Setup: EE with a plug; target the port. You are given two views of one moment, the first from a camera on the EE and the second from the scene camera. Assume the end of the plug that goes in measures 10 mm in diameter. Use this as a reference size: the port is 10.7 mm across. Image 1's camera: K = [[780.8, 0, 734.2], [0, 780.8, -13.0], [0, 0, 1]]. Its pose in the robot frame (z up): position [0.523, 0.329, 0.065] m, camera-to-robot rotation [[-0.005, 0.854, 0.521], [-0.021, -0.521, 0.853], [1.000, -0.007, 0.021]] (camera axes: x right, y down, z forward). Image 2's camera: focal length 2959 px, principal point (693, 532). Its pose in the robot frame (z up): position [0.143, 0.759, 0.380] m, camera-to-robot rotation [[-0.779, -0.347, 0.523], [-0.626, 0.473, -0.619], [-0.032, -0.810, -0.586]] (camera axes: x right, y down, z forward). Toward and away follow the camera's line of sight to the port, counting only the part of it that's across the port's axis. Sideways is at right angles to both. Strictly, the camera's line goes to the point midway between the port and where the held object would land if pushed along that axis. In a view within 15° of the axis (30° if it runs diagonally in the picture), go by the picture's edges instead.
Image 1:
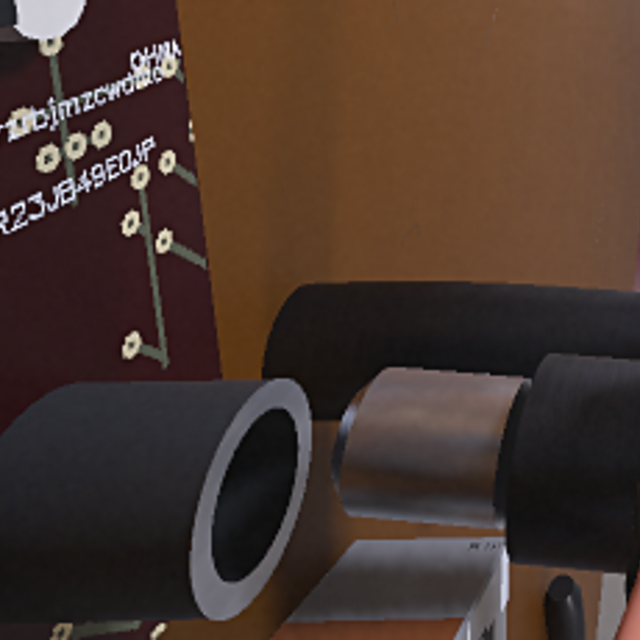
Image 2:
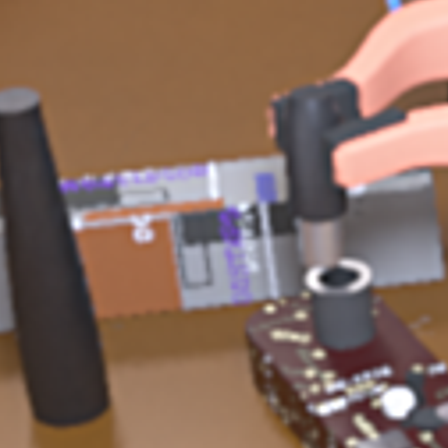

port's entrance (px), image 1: (258, 490)
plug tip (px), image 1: (356, 436)
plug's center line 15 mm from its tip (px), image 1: (548, 453)
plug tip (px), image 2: (322, 264)
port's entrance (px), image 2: (338, 277)
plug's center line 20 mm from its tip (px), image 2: (316, 184)
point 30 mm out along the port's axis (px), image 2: (325, 163)
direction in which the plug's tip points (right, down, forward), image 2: [0.00, 0.86, 0.51]
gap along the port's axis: 0.53 cm
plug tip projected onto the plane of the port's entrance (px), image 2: (325, 283)
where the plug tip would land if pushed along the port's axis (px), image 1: (286, 438)

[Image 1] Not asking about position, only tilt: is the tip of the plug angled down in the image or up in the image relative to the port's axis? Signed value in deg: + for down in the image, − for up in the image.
-5

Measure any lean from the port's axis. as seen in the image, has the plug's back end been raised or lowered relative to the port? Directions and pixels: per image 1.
it's been lowered.

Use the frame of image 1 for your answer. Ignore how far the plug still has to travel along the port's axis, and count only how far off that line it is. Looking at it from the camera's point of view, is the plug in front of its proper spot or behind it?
behind

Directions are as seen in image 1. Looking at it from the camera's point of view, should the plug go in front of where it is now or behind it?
front
